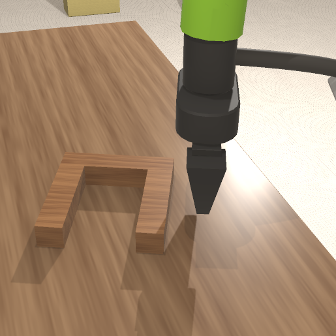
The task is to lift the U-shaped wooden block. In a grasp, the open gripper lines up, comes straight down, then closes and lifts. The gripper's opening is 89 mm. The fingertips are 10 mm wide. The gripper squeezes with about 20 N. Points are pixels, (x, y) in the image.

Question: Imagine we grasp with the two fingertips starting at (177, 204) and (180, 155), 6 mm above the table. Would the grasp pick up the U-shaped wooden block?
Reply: No.
